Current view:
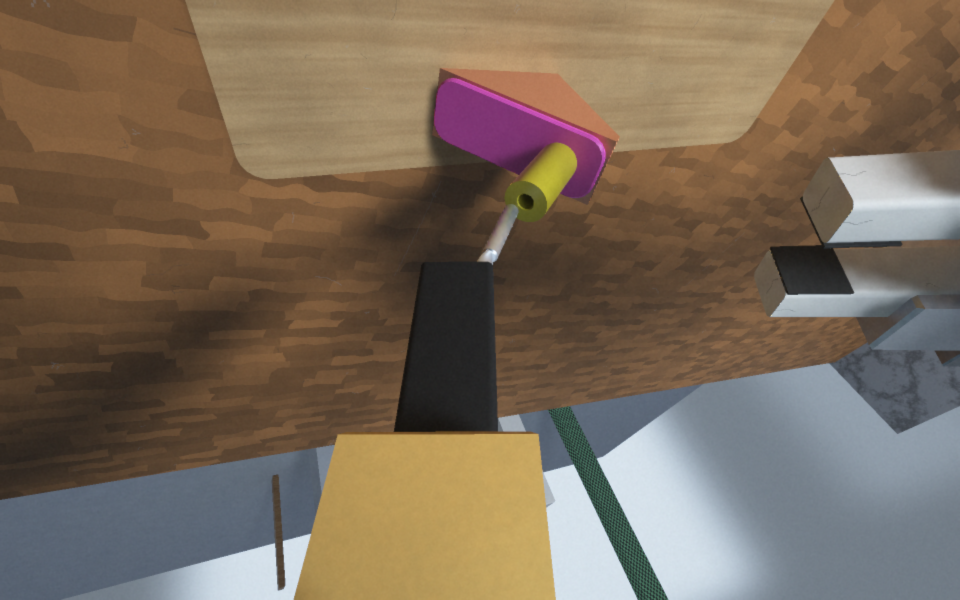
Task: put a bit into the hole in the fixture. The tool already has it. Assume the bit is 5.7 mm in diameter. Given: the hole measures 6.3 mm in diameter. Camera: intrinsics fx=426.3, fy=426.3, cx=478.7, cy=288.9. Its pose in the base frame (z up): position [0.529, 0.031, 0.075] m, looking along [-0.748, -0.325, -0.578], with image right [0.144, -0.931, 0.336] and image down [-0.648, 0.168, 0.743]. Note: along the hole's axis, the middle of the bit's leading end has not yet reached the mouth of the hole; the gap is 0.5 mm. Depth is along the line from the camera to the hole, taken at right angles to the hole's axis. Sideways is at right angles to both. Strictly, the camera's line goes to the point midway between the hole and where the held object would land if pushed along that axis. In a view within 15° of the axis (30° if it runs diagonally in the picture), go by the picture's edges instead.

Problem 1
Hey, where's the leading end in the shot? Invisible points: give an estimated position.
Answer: (511, 209)

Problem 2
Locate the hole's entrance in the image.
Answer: (525, 202)

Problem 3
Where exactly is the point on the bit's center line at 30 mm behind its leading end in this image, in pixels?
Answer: (489, 256)

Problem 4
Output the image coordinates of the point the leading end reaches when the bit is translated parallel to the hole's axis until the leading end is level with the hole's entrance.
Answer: (512, 209)

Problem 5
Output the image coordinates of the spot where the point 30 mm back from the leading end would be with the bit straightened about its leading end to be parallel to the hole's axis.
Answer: (476, 252)

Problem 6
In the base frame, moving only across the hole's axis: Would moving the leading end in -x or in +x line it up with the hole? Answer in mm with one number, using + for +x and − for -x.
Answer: 5

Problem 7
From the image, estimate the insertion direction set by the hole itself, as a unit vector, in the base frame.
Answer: [-0.03, -0.73, -0.68]

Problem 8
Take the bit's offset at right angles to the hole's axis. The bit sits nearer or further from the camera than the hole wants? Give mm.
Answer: Further, 6 mm.

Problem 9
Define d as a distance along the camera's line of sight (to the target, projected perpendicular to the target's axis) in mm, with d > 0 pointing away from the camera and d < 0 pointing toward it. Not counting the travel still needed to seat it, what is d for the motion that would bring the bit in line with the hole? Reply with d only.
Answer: -6

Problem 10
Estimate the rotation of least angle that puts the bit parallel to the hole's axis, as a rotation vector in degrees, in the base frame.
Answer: [-9, -1, 1]

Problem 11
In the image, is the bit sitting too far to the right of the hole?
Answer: No

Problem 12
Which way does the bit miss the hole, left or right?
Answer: left

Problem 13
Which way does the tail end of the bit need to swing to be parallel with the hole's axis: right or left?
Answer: Left

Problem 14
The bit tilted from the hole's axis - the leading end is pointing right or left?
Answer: Left
